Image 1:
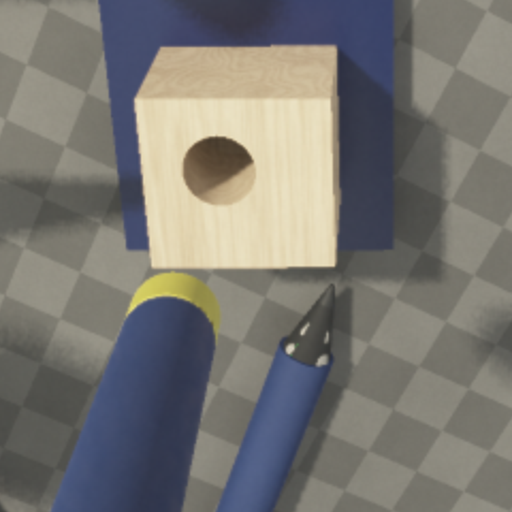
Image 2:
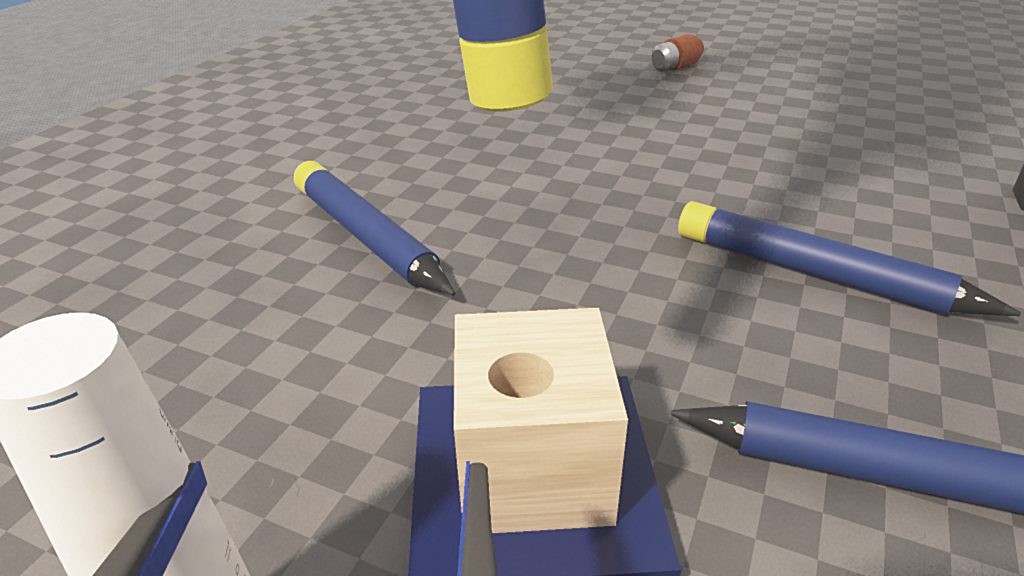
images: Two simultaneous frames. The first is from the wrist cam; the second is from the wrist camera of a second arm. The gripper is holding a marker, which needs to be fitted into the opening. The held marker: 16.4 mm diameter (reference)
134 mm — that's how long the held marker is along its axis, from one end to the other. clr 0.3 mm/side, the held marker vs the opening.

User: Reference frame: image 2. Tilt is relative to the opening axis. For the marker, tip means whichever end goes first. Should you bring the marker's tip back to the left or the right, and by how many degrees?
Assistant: The left, 7°
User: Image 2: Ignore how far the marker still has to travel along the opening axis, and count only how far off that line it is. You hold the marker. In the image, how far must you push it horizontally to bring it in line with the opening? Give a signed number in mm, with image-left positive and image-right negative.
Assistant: -1 mm
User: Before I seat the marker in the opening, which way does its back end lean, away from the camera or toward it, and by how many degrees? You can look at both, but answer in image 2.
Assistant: Away from the camera, by 2 degrees.
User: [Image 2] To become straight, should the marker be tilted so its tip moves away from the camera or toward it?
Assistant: It should be tilted so its tip moves away from the camera.
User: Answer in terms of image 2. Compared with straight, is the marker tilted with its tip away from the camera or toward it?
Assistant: It's tilted with its tip toward the camera.
